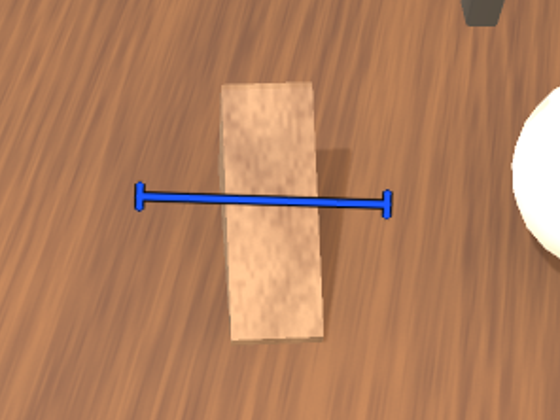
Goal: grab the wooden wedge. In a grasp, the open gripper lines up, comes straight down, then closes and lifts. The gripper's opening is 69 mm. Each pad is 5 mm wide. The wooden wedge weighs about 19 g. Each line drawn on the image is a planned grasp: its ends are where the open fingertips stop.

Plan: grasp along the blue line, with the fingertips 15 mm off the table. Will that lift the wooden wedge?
Yes.
